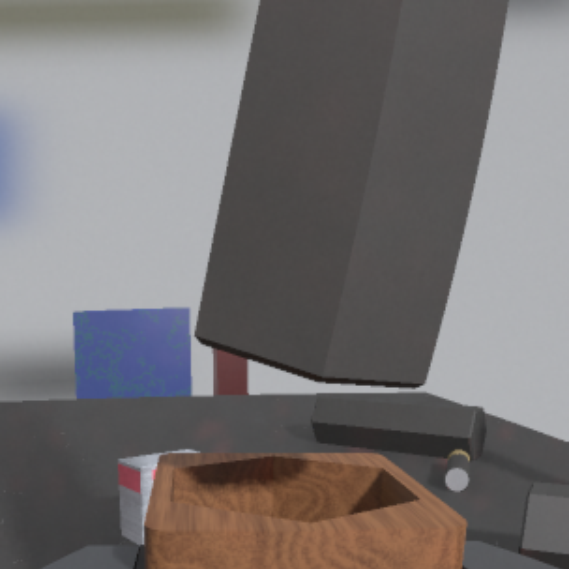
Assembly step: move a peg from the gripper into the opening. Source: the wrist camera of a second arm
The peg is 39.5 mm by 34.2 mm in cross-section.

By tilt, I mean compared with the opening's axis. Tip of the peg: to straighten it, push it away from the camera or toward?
Toward
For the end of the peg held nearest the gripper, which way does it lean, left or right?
right
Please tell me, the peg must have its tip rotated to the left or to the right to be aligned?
To the right.
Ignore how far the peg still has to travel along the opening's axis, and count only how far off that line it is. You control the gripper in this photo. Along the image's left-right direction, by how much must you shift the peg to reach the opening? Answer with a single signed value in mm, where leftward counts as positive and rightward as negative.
+2 mm
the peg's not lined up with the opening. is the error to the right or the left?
to the right
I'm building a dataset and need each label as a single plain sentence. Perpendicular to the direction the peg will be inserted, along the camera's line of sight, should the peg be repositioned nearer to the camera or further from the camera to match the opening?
It should be repositioned further from the camera.
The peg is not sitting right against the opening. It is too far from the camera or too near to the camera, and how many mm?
Too near to the camera, by 3 mm.
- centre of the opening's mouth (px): [288, 483]
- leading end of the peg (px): [303, 352]
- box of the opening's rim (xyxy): [170, 457, 415, 520]
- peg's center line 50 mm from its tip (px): [370, 39]
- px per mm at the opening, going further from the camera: 1.4
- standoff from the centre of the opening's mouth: 22 mm
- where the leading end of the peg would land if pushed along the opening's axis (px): [300, 488]
